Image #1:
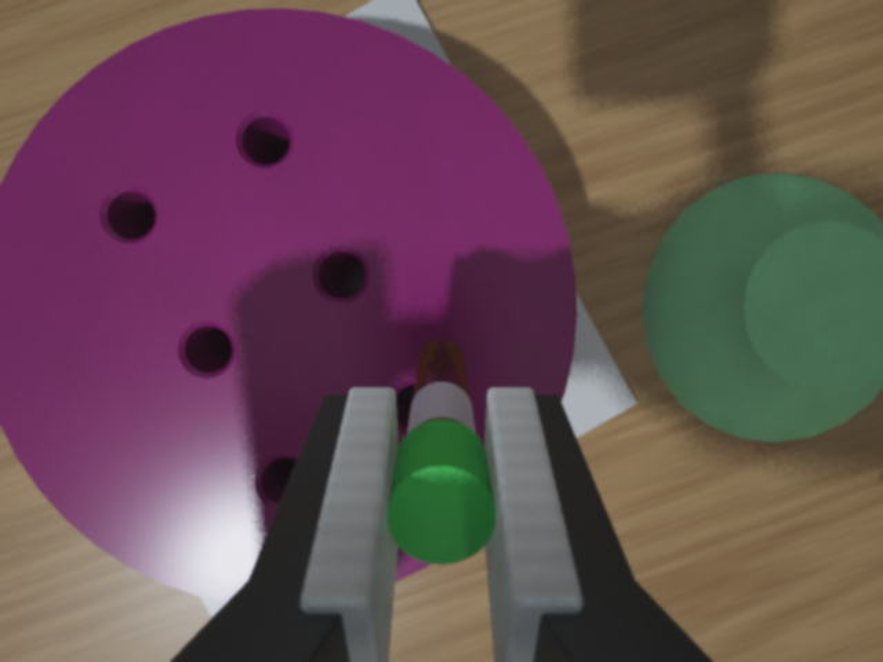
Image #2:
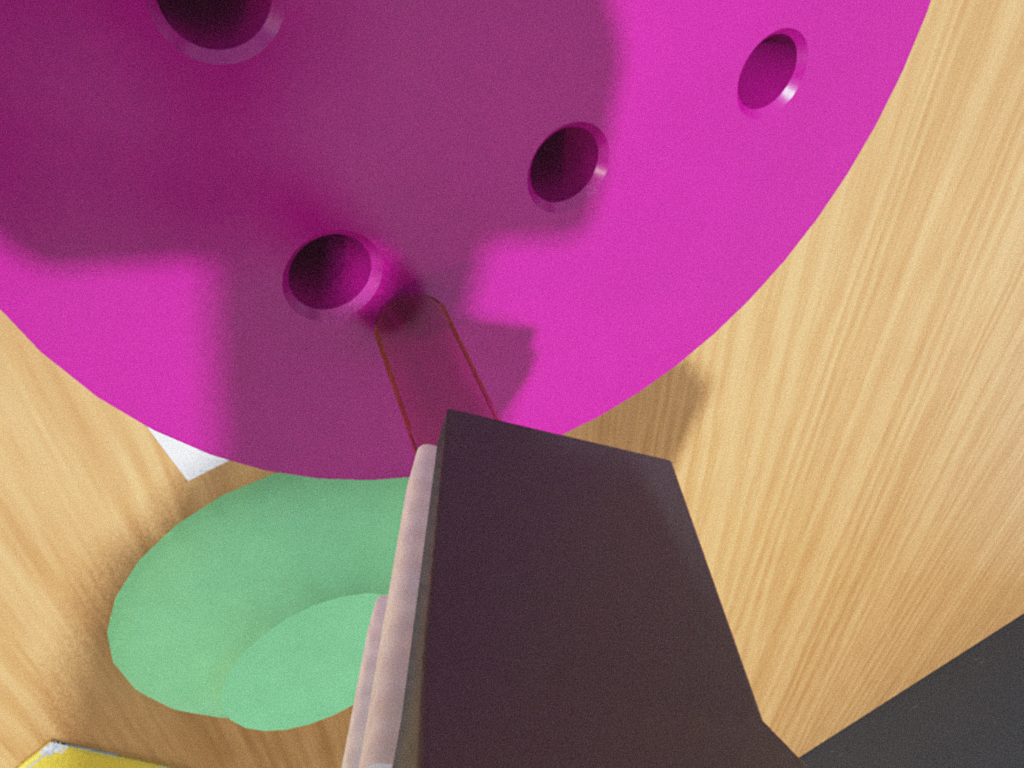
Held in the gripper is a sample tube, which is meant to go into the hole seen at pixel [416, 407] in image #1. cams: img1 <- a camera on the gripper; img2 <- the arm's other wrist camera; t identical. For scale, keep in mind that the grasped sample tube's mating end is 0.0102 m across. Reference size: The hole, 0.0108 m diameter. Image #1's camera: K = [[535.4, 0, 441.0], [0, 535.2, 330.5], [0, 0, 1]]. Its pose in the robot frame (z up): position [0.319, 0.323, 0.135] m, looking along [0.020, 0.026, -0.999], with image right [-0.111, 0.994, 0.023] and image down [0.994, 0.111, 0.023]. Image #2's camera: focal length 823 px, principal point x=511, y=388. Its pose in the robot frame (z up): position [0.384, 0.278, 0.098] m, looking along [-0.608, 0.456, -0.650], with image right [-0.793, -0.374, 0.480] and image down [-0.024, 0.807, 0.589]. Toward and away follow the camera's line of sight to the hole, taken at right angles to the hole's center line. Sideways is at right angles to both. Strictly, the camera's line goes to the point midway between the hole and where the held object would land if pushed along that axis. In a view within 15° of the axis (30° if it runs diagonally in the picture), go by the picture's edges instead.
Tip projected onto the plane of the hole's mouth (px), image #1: x=441, y=359
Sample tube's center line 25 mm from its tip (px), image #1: x=441, y=399
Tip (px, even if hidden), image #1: x=441, y=360
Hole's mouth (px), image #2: x=333, y=277

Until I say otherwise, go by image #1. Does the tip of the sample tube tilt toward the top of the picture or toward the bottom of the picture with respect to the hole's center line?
Up
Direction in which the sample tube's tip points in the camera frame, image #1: [0.00, -0.23, 0.97]
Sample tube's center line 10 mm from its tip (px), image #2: x=427, y=364
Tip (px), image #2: x=410, y=323
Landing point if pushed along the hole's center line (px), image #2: x=404, y=314
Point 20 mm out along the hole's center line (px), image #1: x=413, y=425

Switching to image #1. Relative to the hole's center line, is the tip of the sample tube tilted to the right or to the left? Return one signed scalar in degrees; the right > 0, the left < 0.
1.3

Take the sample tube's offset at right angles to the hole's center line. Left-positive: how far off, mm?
-5.7 mm

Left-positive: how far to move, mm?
5.7 mm

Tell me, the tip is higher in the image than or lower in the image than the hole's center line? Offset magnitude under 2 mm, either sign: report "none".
Higher

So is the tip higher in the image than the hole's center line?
Yes
